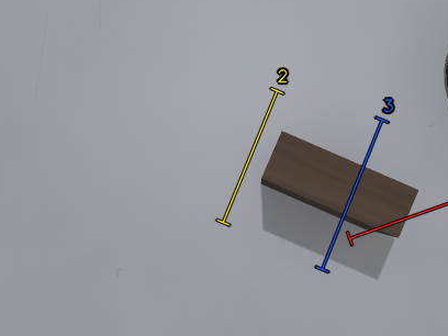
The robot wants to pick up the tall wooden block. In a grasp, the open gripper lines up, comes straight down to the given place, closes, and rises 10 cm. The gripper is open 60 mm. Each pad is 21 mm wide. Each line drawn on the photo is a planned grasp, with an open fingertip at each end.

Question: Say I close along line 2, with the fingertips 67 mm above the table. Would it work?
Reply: Yes
